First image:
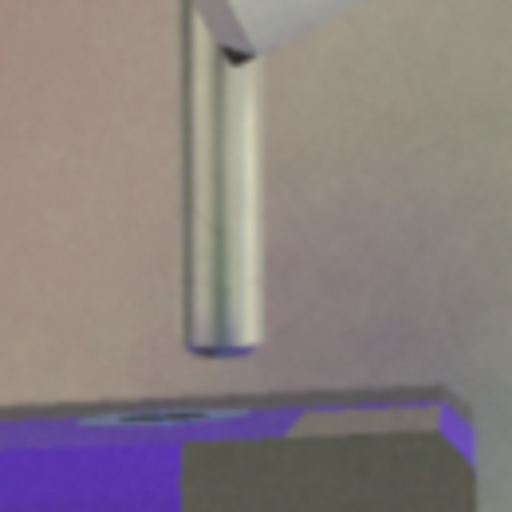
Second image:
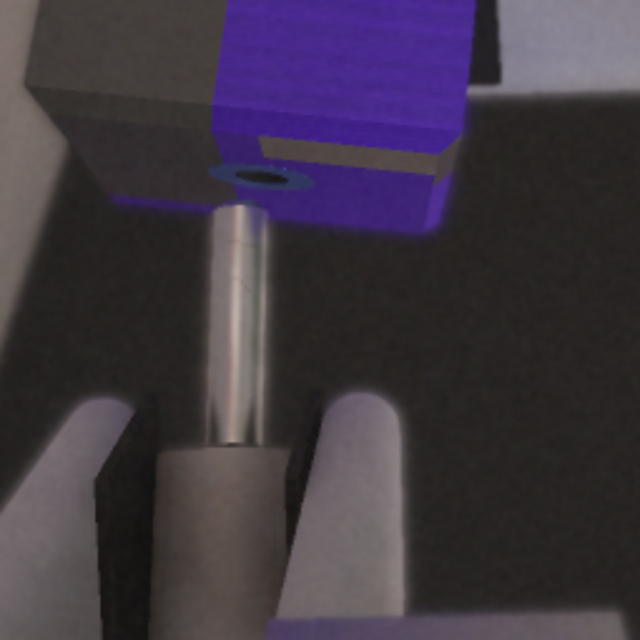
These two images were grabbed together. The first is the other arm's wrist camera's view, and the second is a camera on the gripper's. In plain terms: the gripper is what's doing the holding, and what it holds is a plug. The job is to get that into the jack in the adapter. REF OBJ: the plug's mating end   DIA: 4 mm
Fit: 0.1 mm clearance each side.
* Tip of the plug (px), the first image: [221, 352]
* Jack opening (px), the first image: [162, 418]
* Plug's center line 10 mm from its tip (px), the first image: [220, 139]
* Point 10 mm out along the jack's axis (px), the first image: [152, 202]
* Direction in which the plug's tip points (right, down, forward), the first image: [0.00, 1.00, 0.10]
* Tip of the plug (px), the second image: [240, 204]
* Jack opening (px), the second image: [261, 176]
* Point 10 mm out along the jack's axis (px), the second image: [243, 307]
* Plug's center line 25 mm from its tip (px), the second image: [230, 560]
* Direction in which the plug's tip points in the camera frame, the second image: [-0.03, -0.94, 0.34]
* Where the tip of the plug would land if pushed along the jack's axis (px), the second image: [246, 167]
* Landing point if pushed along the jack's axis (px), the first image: [224, 413]

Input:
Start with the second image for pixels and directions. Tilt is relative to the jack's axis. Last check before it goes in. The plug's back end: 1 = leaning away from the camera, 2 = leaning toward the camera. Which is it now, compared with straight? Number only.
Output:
2

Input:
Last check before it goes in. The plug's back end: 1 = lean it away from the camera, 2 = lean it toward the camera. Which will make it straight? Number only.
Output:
1

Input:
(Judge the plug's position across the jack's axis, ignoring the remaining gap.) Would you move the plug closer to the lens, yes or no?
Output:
No

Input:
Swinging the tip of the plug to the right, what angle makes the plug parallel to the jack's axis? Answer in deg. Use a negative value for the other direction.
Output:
+6.1

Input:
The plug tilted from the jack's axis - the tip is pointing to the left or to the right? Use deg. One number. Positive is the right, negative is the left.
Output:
-6.1

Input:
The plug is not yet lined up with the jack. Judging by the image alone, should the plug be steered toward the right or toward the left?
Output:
Toward the right
